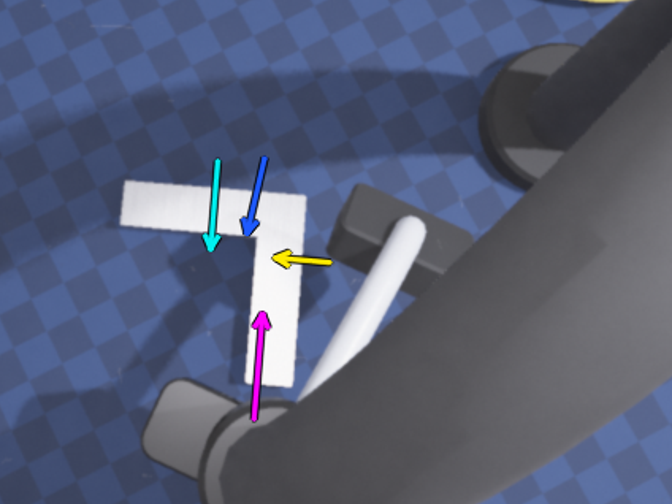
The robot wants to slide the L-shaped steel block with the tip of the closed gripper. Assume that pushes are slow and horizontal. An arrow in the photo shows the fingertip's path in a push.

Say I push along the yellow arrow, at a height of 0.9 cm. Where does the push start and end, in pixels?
From (329, 262) to (275, 257)

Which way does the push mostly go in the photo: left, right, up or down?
left

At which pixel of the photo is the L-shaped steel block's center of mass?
(240, 255)

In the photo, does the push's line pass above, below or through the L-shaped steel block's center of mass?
Through it

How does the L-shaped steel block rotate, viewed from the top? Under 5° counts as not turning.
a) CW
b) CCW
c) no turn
c
